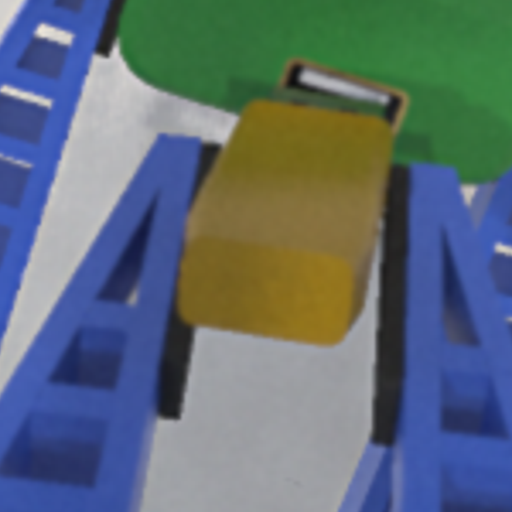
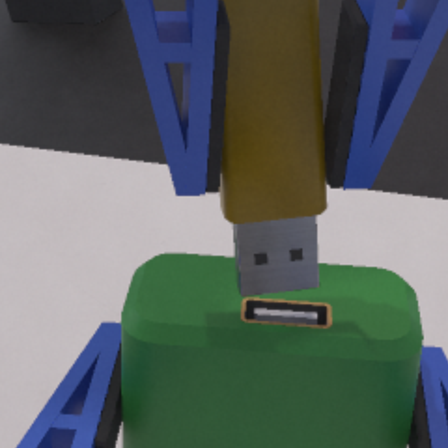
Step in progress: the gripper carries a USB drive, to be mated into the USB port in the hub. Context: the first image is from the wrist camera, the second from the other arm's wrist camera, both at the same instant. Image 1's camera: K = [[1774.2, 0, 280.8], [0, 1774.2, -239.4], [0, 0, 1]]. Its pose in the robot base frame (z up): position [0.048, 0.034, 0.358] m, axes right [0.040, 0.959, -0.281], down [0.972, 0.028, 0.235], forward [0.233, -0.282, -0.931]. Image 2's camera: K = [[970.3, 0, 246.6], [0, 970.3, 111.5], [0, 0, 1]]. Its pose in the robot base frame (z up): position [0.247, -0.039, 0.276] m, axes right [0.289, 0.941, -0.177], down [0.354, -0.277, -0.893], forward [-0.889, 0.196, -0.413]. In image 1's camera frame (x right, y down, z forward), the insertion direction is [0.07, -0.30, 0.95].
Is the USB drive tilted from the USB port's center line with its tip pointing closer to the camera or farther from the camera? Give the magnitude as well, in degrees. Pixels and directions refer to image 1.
farther, 13°
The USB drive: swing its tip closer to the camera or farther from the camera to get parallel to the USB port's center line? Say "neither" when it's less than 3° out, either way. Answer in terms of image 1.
closer
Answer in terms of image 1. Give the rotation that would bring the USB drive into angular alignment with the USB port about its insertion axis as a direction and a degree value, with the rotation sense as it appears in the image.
clockwise 12 deg
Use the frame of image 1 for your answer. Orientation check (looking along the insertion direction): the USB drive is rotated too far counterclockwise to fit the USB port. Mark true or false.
True
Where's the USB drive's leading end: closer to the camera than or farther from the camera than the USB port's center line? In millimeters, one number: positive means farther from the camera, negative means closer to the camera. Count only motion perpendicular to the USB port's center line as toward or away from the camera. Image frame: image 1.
-0.5
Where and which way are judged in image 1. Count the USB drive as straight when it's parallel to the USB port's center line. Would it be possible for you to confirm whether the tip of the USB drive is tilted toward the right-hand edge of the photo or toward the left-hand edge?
It is tilted toward the right-hand edge.
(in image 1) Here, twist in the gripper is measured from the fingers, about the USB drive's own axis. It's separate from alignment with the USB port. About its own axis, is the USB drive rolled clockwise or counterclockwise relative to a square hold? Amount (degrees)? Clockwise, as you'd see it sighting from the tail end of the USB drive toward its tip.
0°
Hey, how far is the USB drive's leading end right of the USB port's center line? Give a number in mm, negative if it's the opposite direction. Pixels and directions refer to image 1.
-1.5
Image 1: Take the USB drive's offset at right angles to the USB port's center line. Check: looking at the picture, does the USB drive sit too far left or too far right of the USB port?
Too far left
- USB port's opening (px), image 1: (341, 99)
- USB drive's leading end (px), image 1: (326, 114)
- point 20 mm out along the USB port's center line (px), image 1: (333, 198)
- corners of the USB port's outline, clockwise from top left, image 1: (293, 61), (404, 97), (389, 136), (278, 101)
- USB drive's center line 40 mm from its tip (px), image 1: (280, 247)
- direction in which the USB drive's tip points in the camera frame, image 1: [0.12, -0.08, 0.99]
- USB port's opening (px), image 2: (286, 312)
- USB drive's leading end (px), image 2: (278, 287)
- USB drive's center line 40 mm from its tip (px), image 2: (262, 22)
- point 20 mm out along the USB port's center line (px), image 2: (294, 198)
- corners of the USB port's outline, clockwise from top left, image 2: (246, 299), (327, 305), (327, 326), (244, 319)
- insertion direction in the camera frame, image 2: [-0.04, 0.91, 0.42]
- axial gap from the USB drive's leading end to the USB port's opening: 4.5 mm
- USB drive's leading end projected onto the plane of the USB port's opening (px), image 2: (276, 311)
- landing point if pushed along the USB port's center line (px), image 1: (328, 93)
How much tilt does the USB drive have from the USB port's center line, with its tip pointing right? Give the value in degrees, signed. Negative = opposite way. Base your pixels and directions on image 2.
7
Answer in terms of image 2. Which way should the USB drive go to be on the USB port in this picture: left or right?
right
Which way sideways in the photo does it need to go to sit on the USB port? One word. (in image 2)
right
